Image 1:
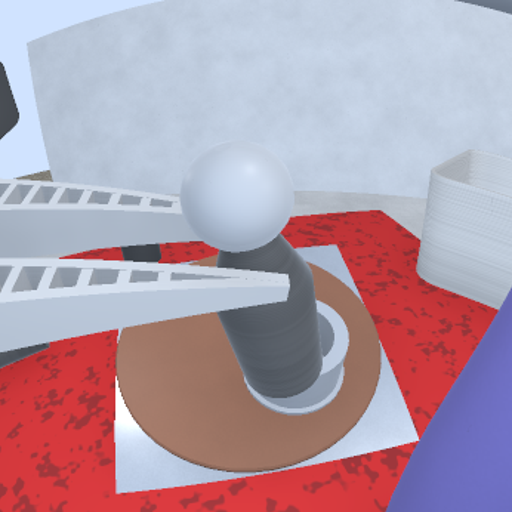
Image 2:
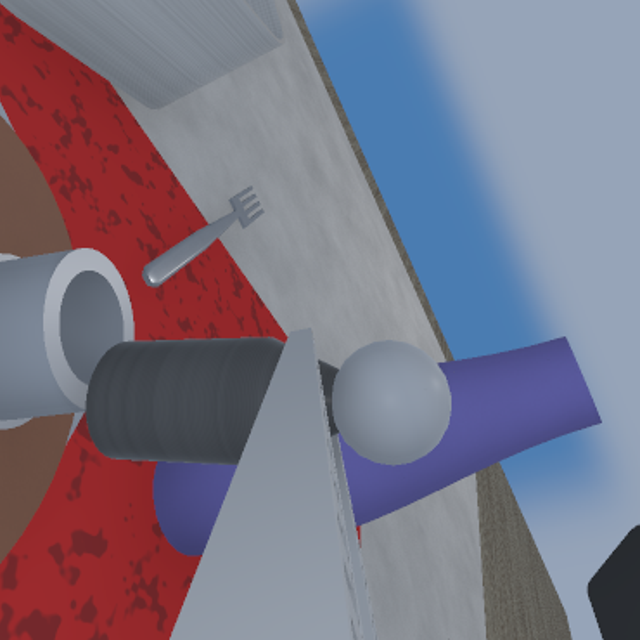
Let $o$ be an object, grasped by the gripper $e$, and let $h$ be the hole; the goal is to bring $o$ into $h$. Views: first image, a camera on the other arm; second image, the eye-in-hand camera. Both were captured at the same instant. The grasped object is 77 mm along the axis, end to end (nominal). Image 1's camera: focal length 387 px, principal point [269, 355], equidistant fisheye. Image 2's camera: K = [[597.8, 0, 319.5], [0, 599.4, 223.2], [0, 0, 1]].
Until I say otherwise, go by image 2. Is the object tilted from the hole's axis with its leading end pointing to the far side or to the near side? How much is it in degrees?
9 degrees to the far side
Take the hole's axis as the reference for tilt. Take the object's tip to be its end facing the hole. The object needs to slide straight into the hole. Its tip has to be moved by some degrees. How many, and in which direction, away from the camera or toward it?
9 degrees, toward the camera.
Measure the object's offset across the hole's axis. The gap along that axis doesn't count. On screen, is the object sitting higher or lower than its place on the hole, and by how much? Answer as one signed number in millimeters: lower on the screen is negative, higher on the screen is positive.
-17.7 mm
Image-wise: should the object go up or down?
Up
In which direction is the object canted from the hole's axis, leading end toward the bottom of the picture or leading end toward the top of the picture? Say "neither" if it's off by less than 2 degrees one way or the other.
up
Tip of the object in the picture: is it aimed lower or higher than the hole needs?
higher
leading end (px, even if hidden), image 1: [282, 363]
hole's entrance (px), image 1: [297, 333]
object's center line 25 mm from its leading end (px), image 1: [269, 316]
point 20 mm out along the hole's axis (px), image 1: [301, 297]
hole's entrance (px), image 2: [94, 327]
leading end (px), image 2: [124, 398]
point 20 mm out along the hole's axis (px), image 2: [171, 316]
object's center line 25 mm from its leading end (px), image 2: [215, 399]
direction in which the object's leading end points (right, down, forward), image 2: [-0.94, 0.09, 0.34]
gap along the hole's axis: 5.4 mm
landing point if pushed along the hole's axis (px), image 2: [103, 401]
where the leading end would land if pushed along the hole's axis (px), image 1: [282, 371]
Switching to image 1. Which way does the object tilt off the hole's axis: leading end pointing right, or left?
right
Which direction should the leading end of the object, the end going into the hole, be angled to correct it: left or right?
left
